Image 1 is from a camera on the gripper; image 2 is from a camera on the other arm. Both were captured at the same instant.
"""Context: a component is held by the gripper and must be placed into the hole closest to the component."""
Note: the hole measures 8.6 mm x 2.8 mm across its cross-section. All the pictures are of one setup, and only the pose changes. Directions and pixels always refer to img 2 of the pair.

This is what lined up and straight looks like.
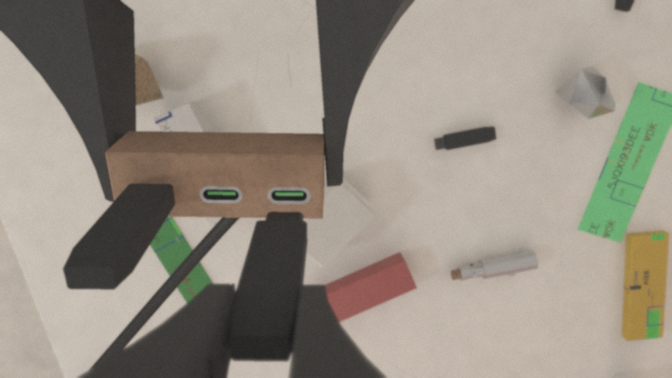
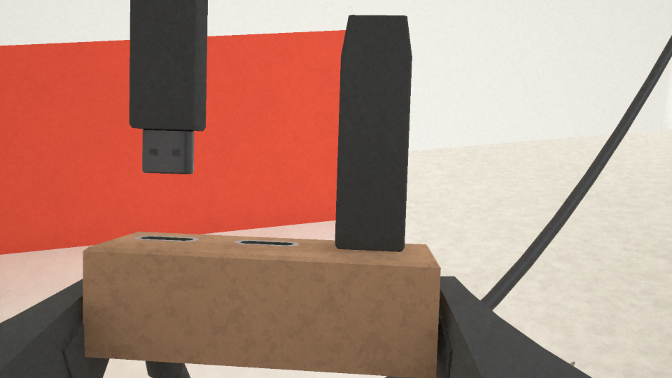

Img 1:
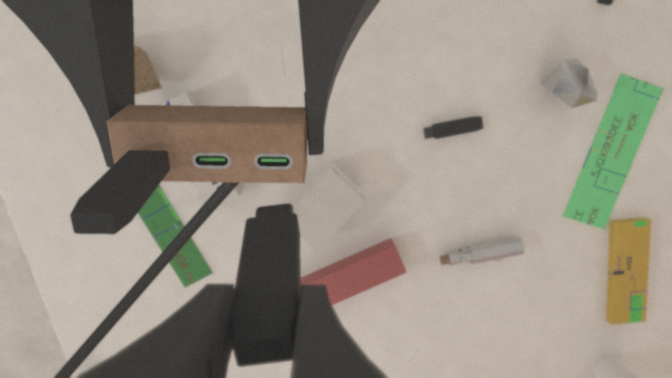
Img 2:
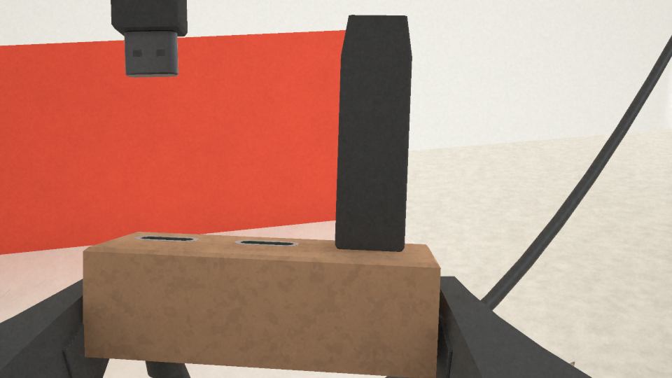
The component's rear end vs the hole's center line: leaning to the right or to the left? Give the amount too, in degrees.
Left, 2°
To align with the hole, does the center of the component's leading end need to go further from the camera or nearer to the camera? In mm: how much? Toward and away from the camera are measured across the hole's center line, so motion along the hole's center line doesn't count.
Nearer, 1.9 mm
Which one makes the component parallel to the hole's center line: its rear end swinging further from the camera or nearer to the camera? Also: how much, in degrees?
Nearer, 5°
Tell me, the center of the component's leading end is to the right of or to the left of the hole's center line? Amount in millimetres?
Left, 2.6 mm
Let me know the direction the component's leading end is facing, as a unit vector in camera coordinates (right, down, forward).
[0.03, 1.00, 0.00]

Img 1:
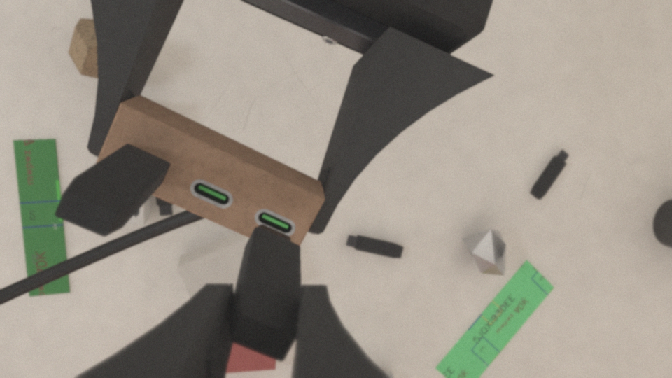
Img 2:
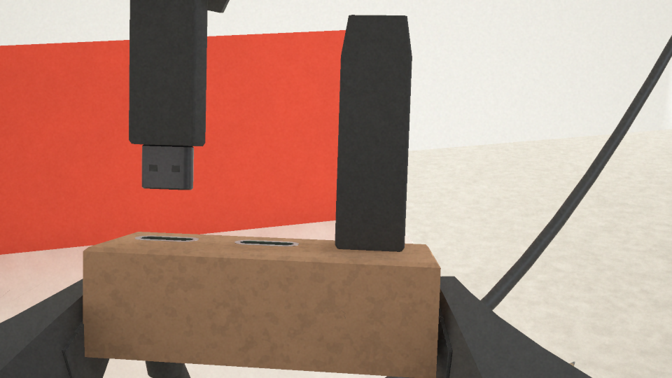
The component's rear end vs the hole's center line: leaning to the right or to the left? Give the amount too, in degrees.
0°
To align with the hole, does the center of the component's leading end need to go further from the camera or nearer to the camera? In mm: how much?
Further, 0.1 mm
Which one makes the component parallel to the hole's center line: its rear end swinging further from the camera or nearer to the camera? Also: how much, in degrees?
0°
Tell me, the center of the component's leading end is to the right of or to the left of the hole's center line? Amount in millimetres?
0.0 mm
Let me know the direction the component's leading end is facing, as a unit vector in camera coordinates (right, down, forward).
[-0.03, 1.00, 0.06]

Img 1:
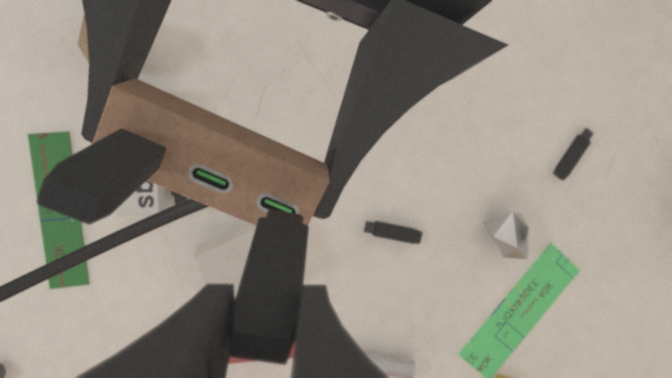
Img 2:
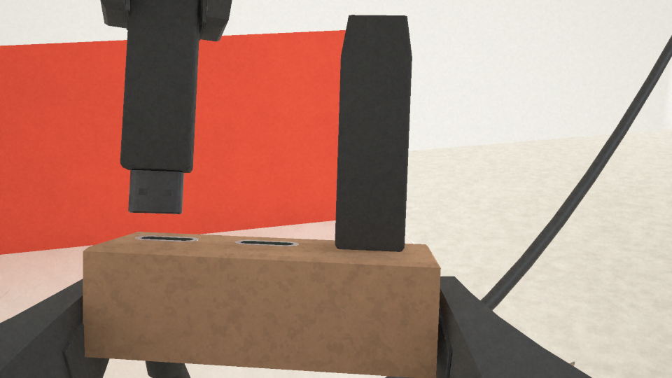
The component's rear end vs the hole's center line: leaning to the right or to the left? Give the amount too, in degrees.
Right, 2°
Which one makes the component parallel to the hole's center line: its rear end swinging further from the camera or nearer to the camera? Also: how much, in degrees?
Nearer, 7°
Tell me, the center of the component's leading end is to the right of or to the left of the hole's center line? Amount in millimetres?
Left, 1.8 mm
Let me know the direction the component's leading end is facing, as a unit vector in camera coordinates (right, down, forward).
[-0.03, 1.00, -0.07]

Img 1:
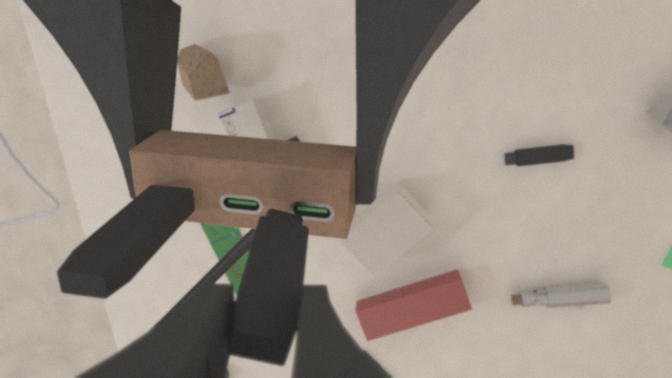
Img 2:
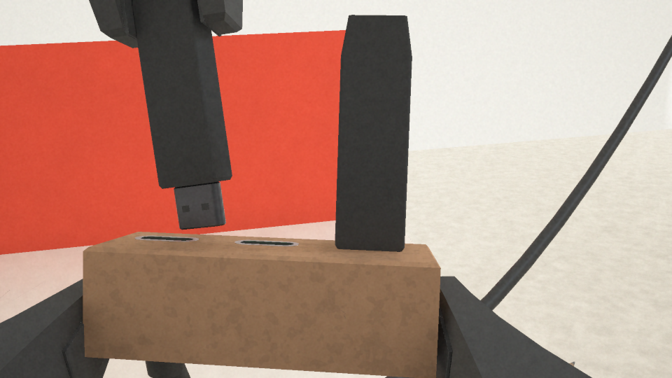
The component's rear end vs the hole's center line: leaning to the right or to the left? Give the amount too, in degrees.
Left, 9°
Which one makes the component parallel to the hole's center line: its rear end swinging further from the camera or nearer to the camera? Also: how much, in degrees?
Nearer, 3°
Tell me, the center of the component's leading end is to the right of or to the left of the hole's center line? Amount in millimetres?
Right, 5.5 mm
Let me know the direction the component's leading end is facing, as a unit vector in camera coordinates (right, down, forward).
[0.13, 0.99, 0.05]

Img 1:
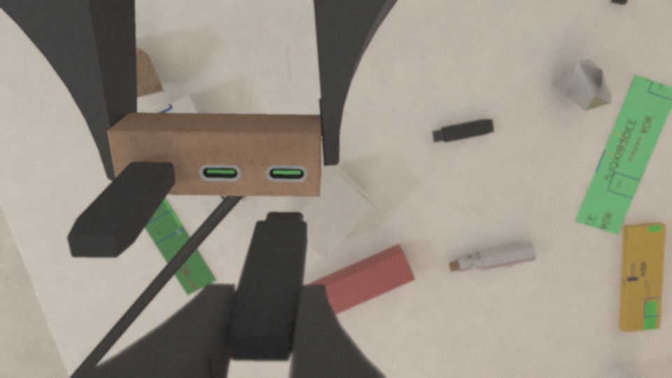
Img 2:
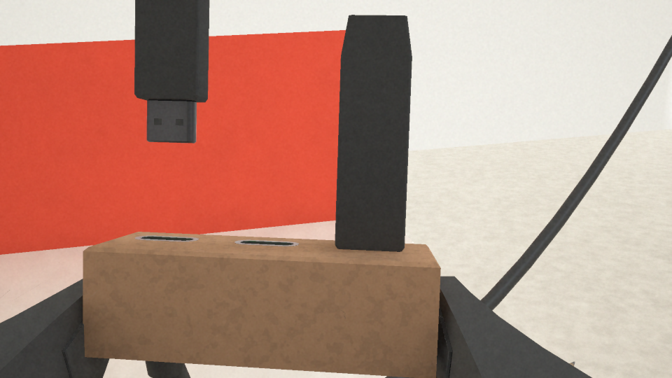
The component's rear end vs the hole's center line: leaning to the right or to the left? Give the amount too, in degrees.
0°
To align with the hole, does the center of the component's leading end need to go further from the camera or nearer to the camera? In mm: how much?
Nearer, 3.7 mm
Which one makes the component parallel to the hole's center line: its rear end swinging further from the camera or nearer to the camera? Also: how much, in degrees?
0°
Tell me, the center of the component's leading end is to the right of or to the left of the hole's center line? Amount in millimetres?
Right, 0.5 mm
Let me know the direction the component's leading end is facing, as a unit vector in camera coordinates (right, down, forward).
[-0.03, 1.00, 0.06]
